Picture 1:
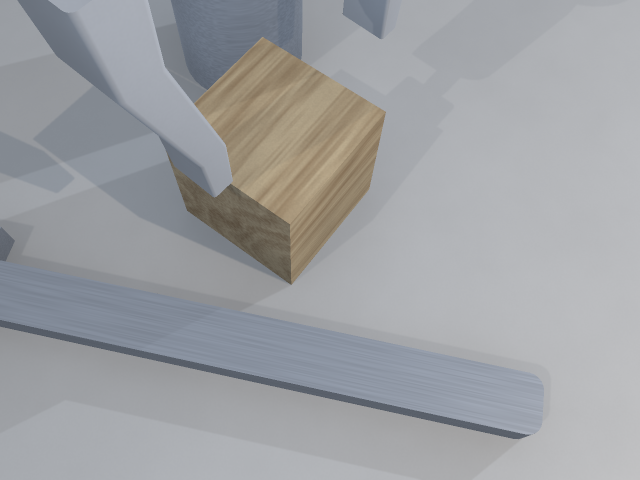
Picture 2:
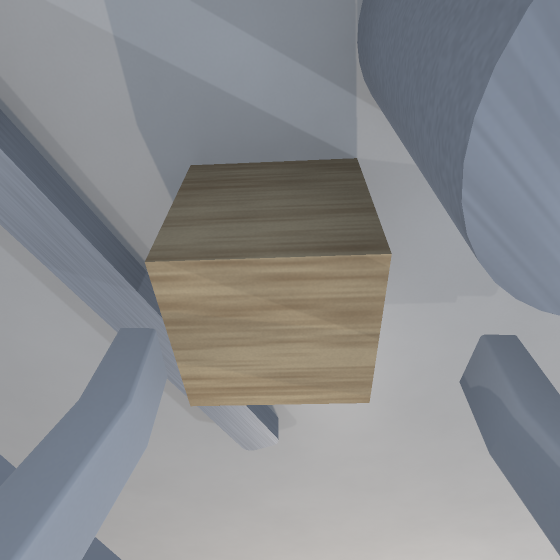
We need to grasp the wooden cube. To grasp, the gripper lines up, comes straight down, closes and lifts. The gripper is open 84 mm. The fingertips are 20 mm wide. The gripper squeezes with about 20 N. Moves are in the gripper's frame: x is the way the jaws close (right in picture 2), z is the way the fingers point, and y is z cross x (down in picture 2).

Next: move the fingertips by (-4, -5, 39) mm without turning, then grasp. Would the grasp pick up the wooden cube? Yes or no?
Yes

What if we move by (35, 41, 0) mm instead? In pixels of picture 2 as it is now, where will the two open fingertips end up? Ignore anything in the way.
(285, 438) and (535, 442)

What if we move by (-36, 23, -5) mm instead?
(50, 416) and (330, 421)

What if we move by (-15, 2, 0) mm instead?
(109, 358) and (413, 364)

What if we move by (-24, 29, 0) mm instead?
(103, 414) and (367, 419)

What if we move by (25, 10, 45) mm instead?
(261, 282) and (483, 286)
